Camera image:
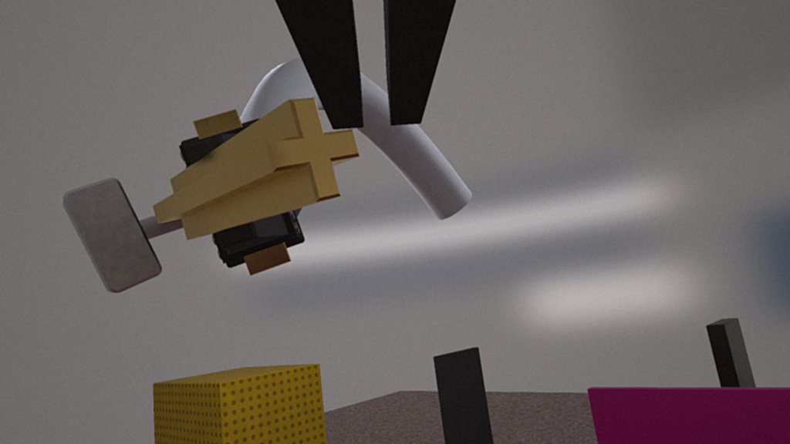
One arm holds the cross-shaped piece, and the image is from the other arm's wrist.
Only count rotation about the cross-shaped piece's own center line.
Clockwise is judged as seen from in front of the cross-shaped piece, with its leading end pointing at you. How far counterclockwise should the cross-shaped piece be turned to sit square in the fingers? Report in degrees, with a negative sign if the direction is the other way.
5.2
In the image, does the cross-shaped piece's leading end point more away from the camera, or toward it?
toward
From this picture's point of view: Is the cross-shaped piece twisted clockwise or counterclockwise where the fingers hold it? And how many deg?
clockwise, 5.2°
